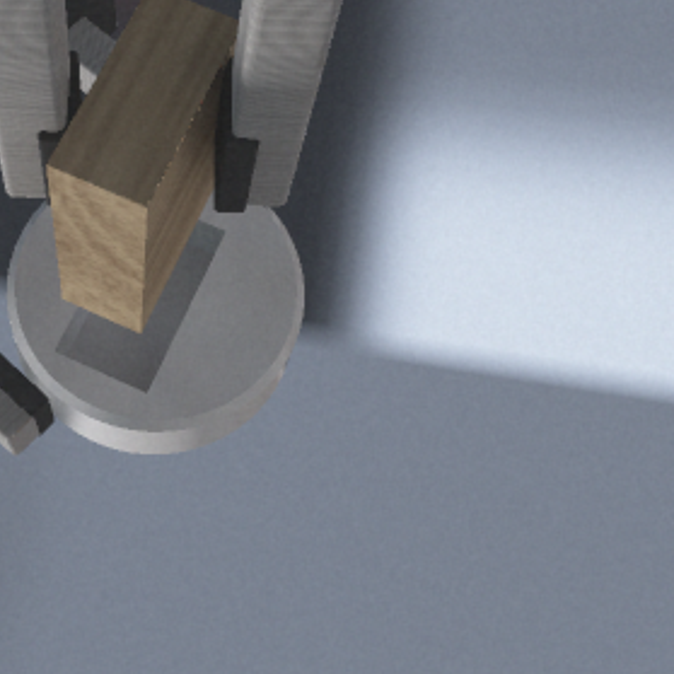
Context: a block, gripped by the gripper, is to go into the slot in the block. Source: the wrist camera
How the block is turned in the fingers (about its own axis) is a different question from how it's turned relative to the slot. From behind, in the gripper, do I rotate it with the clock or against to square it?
against
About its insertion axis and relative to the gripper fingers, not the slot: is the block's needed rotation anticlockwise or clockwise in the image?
anticlockwise
